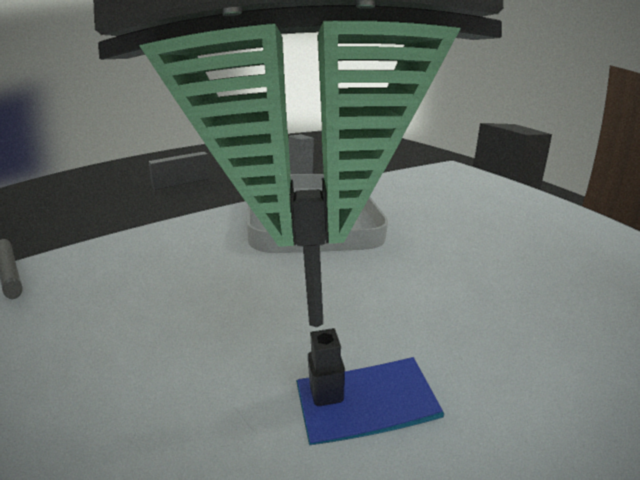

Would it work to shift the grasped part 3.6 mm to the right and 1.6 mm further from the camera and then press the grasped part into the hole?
No. Turn the grasped part 8 degrees anticlockwise, as seen from its back end. Then make that move, and slide it straight in.
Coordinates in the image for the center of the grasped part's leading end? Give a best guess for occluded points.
x=316, y=322
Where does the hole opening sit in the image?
x=325, y=338
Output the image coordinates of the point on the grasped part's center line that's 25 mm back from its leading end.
x=313, y=272
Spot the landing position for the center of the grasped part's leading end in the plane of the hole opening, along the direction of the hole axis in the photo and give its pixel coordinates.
x=317, y=341
